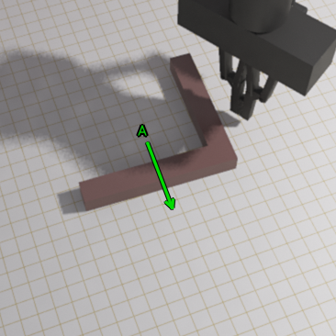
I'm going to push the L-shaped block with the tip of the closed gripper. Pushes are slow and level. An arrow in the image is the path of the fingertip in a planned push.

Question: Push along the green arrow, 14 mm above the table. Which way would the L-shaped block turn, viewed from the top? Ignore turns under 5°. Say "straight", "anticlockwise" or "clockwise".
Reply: anticlockwise
